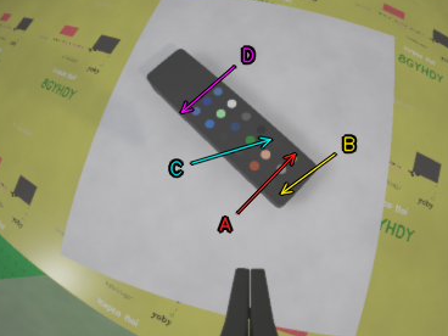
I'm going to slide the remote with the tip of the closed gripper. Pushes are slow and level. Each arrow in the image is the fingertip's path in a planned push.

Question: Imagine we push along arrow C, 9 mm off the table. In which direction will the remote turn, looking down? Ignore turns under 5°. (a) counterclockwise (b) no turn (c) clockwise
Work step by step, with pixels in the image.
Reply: The push goes from [191, 163] to [270, 139].
In the image, it goes mostly right.
The center of mass is at [225, 121].
The push's line passes below the center of mass.
Pushing right, below the center of mass, turns it counterclockwise.
Answer: a
